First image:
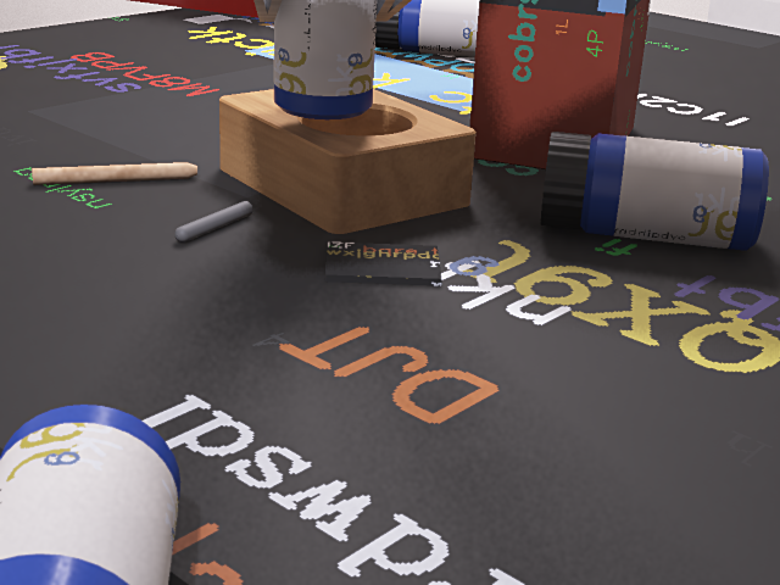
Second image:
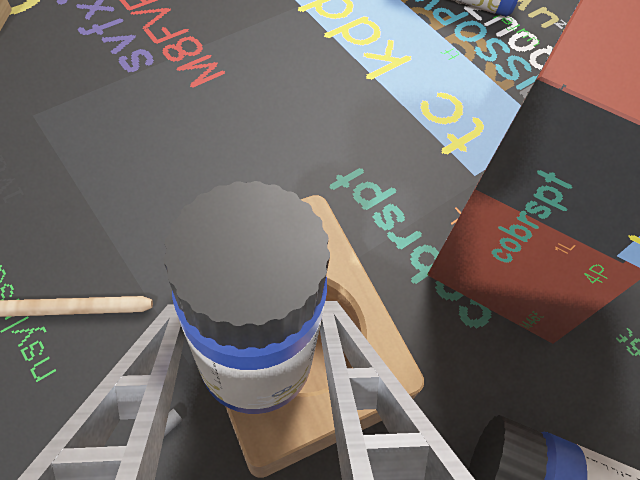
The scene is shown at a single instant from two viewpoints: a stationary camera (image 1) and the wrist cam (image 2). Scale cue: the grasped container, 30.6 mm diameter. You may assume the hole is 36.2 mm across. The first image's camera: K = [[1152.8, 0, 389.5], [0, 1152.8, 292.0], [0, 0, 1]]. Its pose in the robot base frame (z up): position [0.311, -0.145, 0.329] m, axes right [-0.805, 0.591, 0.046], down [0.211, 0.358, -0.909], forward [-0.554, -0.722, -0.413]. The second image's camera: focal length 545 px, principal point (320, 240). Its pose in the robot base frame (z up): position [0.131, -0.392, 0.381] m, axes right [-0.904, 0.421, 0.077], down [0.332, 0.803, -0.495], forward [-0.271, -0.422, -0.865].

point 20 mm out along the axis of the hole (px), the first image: (359, 56)
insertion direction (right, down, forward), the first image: [-0.05, 0.91, 0.41]
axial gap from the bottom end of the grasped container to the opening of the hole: 6.6 mm
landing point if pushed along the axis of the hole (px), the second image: (257, 366)
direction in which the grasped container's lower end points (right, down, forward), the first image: [-0.05, 0.91, 0.41]
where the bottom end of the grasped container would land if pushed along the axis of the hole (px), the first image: (322, 128)
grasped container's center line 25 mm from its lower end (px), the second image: (254, 327)
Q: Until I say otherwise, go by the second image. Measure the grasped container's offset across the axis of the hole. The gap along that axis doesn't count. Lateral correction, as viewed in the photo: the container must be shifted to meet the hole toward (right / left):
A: Right
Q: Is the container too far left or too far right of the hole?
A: left
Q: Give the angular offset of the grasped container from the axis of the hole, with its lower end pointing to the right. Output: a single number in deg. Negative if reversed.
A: 0
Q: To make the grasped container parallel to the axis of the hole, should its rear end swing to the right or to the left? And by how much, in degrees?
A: 0°
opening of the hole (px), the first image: (357, 118)
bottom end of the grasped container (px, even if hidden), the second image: (256, 359)
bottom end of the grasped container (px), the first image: (323, 107)
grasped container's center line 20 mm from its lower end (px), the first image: (324, 43)
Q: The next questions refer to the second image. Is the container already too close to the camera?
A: Yes
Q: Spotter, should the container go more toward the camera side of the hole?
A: No
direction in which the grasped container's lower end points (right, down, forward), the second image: [-0.08, 0.49, 0.87]
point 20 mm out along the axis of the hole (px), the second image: (306, 304)
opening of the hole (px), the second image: (302, 331)
